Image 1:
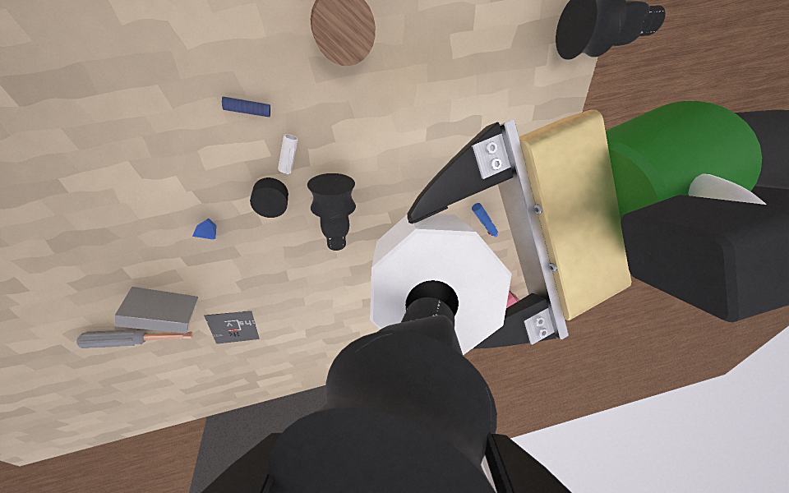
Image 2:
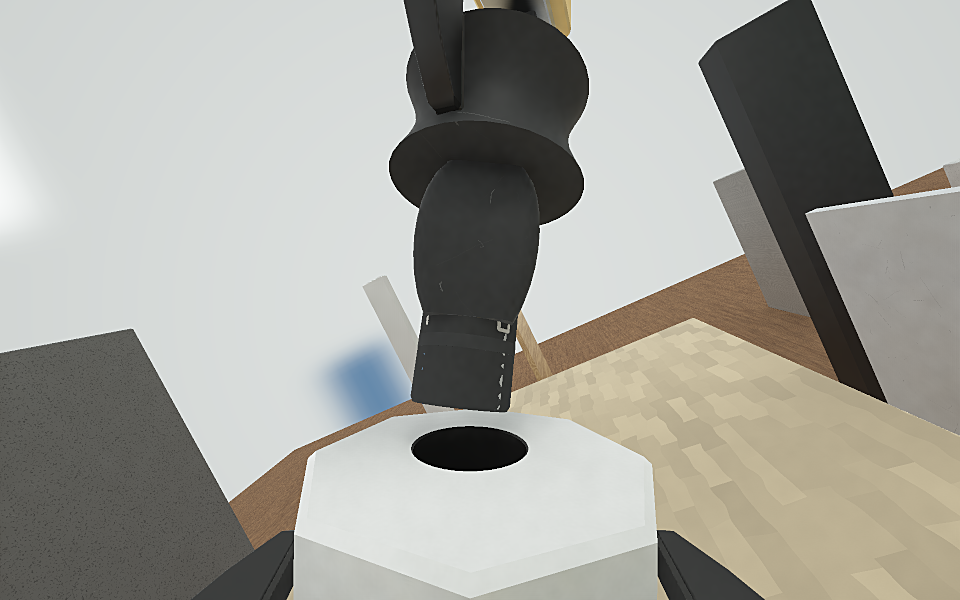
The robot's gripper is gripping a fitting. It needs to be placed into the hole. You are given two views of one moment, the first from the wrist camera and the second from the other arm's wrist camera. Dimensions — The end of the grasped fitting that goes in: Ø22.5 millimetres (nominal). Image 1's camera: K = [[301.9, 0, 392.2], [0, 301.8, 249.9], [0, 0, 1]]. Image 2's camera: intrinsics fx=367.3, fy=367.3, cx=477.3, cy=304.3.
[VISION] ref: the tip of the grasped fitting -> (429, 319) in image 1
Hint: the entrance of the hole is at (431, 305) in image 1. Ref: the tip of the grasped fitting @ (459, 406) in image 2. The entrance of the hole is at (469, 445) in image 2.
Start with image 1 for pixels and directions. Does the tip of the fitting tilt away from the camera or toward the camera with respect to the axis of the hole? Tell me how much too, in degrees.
5 deg away
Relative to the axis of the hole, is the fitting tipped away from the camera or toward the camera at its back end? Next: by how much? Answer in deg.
5 deg toward
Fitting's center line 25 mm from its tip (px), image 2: (472, 299)
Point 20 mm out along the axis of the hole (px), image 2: (470, 353)
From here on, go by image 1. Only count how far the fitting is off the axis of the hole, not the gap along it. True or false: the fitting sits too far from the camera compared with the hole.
True
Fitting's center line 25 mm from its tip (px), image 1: (421, 350)
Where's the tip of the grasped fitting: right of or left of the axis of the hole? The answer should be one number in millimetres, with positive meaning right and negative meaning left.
-2.7
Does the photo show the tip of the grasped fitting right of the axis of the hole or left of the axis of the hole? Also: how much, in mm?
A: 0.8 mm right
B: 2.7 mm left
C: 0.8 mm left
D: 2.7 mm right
B
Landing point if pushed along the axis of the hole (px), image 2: (459, 440)
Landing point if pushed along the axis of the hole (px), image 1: (427, 311)
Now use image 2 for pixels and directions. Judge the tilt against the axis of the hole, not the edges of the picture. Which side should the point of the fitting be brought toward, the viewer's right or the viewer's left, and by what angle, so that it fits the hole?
The viewer's right, 6°
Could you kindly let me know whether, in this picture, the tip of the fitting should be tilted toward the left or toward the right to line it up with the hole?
The tip should be tilted toward the right.
